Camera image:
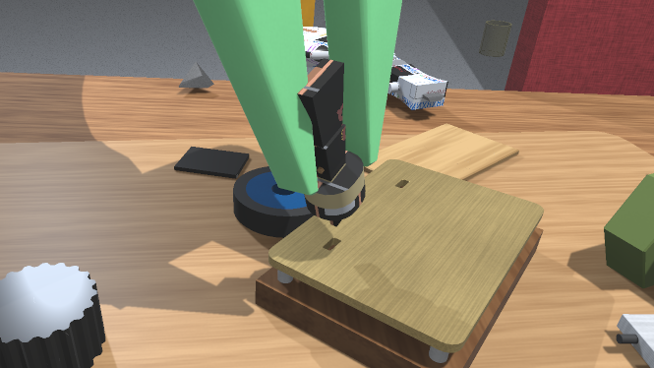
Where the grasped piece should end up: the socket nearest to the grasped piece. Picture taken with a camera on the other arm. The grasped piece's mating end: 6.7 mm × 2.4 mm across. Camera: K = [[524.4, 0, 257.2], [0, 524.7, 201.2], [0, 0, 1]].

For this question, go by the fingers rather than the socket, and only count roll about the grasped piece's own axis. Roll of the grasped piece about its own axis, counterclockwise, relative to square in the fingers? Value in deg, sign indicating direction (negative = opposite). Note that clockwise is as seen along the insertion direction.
9
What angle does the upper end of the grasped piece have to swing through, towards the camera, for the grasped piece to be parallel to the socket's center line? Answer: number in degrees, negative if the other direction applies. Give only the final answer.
-19
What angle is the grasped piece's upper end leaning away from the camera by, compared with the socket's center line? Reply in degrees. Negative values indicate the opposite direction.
-19
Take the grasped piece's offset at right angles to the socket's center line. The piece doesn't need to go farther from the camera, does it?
No, it doesn't.
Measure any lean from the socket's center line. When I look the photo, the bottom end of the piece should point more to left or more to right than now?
left
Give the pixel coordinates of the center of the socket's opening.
(332, 243)
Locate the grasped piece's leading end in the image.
(338, 218)
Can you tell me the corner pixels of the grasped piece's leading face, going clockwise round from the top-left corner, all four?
(340, 210), (347, 213), (336, 227), (330, 224)
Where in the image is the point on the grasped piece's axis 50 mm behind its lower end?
(320, 92)
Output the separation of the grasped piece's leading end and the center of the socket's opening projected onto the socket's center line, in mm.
9.4 mm
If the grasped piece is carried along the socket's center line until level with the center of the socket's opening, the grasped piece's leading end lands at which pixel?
(336, 242)
